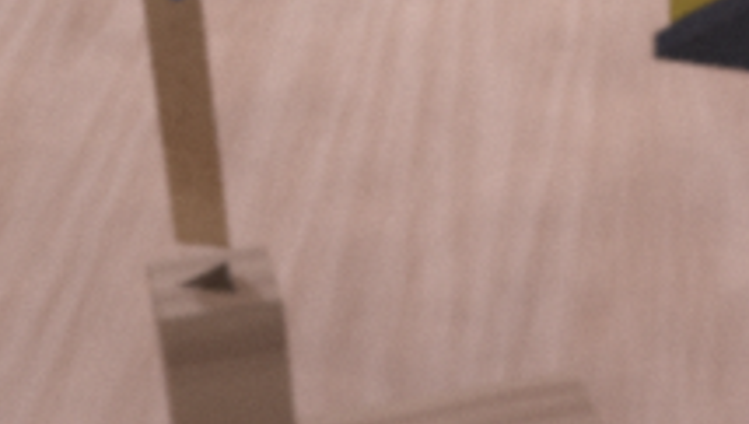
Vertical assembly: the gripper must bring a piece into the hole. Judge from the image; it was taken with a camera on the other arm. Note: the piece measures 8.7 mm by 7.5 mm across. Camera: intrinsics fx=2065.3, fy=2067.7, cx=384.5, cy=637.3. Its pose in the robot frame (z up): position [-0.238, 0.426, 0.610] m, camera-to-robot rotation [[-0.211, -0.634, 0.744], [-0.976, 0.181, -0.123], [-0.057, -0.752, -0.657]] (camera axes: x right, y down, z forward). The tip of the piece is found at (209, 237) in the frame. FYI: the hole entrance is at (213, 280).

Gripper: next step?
It's lined up and straight, so push it straight in.

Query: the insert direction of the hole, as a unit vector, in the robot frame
[0.00, 0.00, -1.00]

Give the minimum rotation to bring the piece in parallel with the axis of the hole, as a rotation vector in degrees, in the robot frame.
[0, 0, 0]

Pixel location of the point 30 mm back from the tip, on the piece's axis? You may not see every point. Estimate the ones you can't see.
(185, 42)

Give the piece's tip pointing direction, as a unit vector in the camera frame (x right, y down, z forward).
[0.05, 0.75, 0.66]

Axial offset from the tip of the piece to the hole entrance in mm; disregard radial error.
7 mm

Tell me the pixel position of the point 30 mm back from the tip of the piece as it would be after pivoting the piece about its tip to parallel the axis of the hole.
(184, 42)

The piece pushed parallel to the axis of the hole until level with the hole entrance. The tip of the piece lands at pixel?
(214, 280)
